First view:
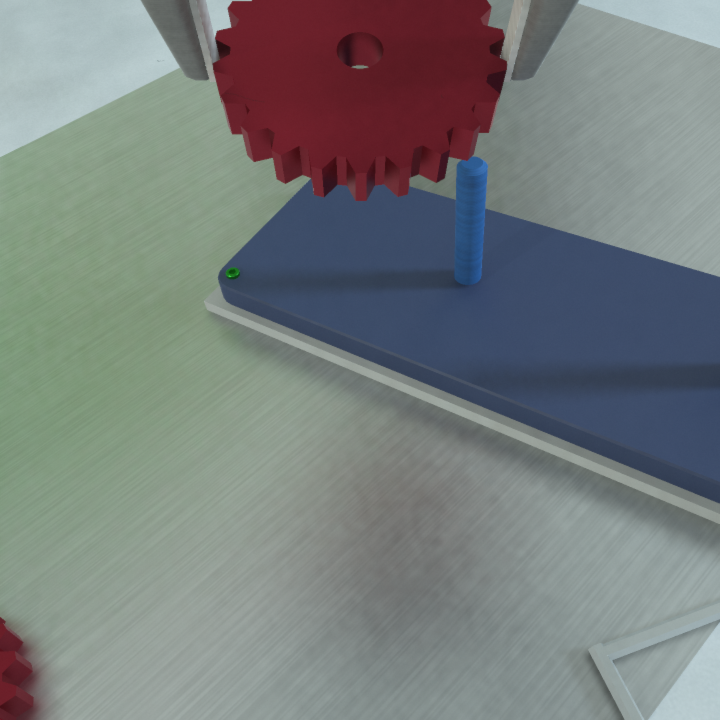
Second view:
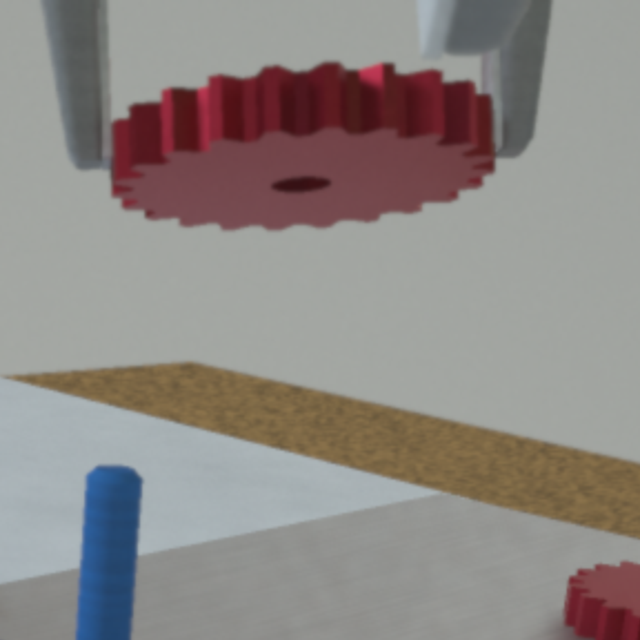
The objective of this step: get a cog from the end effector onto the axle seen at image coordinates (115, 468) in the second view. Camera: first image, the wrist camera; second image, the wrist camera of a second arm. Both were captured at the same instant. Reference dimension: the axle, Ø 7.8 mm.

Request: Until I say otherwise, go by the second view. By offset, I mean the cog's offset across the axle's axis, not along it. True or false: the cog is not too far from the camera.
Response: False

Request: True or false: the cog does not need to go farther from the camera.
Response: True

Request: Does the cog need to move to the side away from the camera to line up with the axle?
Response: No

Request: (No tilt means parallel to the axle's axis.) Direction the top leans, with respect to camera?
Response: Away from the camera.

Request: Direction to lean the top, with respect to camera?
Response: Toward the camera.

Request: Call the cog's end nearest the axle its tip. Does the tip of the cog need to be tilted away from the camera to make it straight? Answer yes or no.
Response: yes

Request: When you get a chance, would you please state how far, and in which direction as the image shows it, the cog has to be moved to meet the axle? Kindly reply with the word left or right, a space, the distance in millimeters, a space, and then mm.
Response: left 22.1 mm

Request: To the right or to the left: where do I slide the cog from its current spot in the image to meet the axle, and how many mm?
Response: To the left, 22.1 mm

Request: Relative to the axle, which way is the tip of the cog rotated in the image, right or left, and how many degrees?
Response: Right, 7 degrees

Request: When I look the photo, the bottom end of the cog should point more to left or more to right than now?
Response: left
